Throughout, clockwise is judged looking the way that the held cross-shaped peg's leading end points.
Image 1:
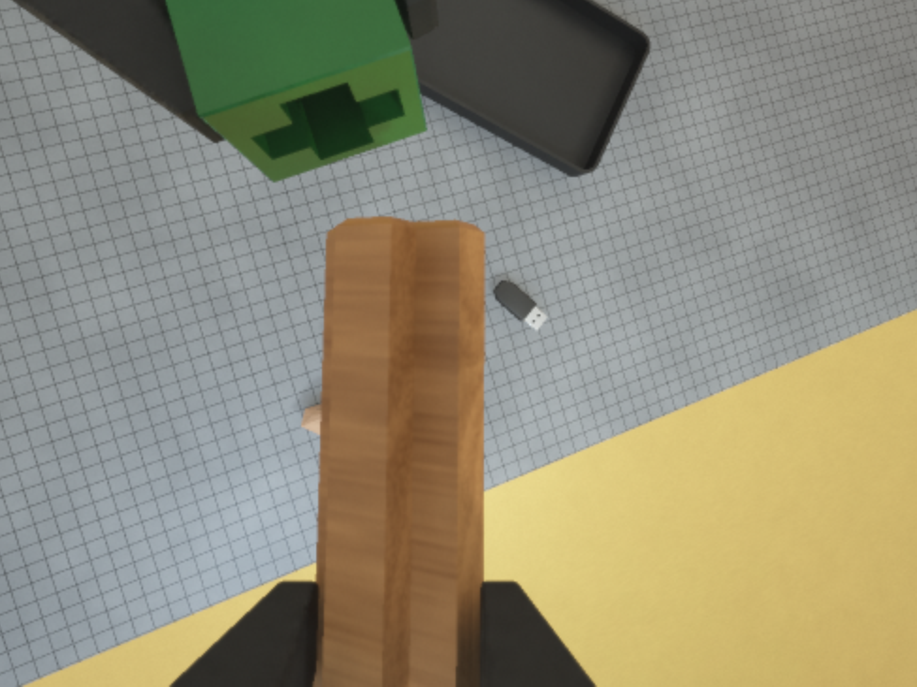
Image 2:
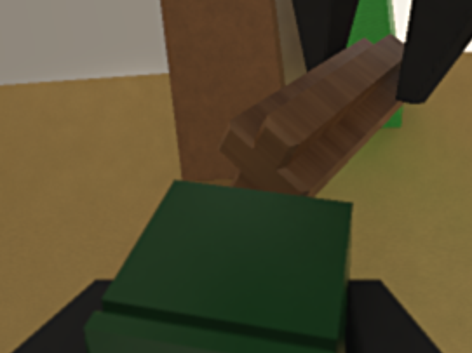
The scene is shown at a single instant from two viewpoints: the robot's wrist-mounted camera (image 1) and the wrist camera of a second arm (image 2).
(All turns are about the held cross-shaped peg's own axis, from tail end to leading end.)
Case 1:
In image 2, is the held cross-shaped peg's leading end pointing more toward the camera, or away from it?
Toward

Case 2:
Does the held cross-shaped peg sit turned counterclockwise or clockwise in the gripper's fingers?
Counterclockwise

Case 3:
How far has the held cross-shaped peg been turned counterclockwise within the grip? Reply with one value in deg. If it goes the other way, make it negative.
25
